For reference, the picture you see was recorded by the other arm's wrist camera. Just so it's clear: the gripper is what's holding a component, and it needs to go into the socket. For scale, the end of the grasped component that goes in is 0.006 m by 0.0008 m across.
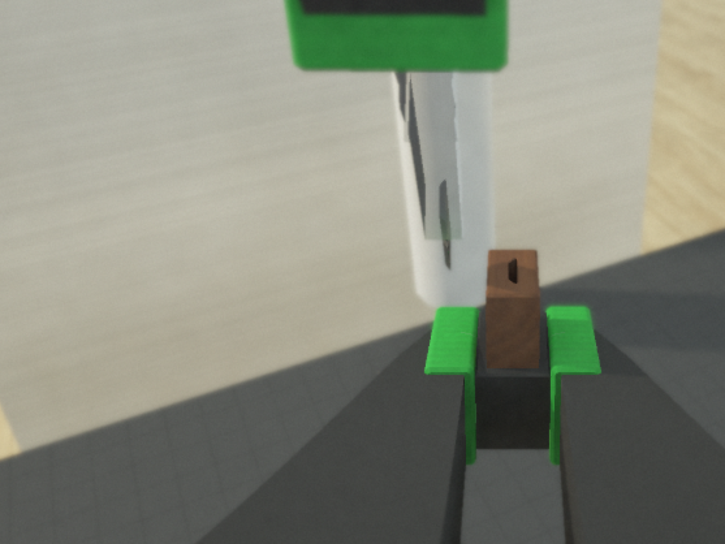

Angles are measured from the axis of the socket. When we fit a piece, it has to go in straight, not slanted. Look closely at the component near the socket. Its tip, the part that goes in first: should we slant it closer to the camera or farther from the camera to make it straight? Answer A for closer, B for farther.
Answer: A
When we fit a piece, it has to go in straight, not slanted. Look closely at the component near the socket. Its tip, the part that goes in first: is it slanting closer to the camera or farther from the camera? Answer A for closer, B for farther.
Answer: B
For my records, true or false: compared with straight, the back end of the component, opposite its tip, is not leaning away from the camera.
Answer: True
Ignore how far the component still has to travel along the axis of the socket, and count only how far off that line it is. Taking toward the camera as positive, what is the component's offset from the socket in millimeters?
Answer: -1.1 mm
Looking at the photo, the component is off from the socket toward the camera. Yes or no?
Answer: No
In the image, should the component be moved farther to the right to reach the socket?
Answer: Yes
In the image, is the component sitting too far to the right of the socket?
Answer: No
